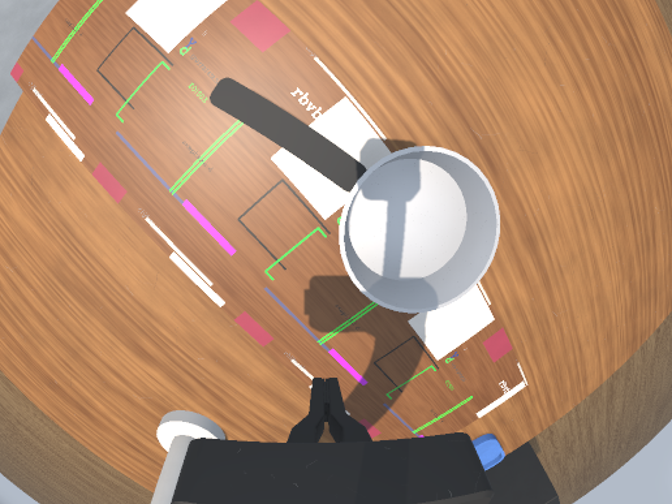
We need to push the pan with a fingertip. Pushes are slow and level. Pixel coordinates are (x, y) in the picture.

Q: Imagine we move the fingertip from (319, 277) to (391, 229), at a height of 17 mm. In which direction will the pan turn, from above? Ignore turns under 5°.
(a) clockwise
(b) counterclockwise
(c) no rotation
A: c
